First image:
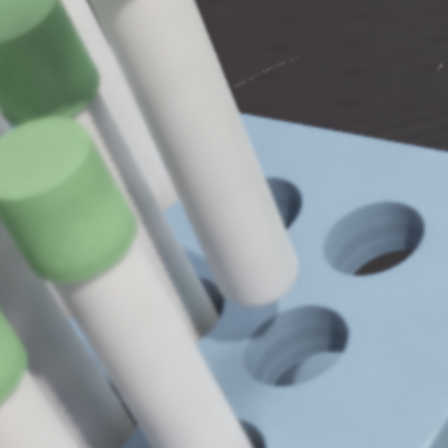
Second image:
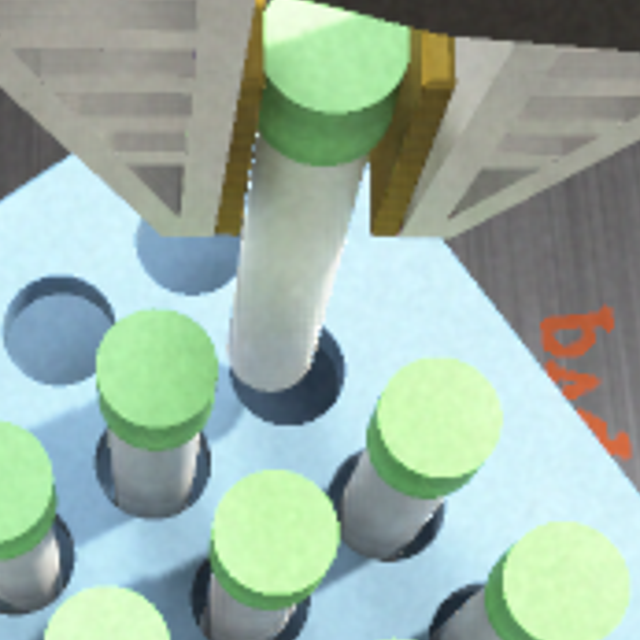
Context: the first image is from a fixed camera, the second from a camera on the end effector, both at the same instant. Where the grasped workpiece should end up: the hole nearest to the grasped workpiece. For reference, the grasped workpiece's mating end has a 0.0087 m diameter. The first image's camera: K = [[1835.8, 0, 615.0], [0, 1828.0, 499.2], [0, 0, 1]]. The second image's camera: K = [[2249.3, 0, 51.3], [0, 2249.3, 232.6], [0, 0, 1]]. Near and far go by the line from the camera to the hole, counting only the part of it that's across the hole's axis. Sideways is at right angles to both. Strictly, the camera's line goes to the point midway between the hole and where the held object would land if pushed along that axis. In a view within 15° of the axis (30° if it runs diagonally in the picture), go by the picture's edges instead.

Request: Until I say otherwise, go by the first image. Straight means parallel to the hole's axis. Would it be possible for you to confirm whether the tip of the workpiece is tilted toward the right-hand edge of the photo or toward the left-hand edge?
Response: It is tilted toward the left-hand edge.

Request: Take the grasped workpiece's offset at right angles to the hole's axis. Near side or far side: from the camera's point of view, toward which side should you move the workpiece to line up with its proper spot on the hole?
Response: Near side

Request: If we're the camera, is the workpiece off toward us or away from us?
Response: away from us
